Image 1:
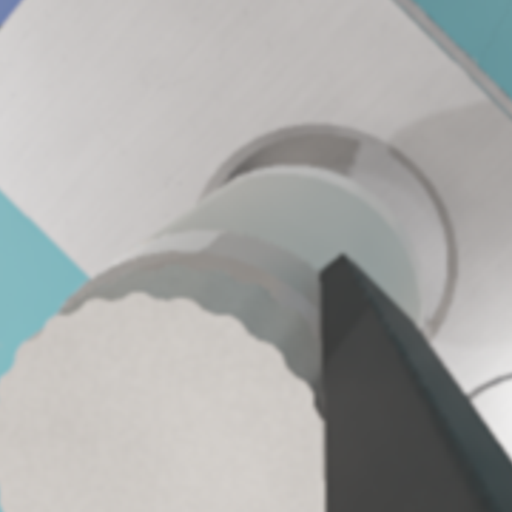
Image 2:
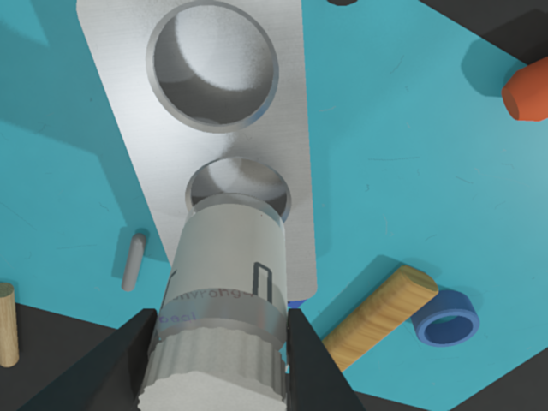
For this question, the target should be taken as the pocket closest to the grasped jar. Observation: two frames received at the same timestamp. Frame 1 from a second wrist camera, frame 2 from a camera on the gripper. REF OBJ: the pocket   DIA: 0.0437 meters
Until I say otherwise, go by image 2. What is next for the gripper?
It's lined up and straight, so slide it straight in.
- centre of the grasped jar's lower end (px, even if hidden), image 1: (298, 290)
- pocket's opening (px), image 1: (320, 260)
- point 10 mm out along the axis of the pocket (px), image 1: (308, 274)
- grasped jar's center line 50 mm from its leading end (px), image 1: (213, 399)
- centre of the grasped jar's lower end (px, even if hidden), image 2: (234, 230)
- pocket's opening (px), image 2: (238, 202)
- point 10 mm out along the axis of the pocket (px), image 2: (236, 216)
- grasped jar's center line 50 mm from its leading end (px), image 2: (222, 336)
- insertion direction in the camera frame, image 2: [0.00, -0.60, 0.80]
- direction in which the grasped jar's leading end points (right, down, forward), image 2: [0.00, -0.60, 0.80]
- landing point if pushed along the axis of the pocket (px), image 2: (238, 202)
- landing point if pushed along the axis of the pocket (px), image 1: (321, 261)
